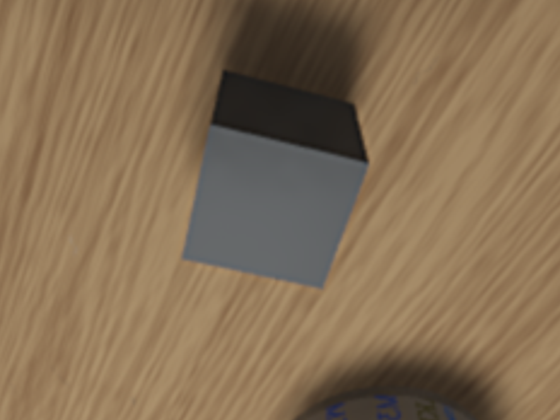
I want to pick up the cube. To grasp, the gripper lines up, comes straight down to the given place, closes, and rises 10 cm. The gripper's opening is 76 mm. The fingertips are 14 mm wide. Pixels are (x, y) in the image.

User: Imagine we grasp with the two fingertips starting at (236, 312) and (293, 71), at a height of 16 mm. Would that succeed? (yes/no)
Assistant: yes
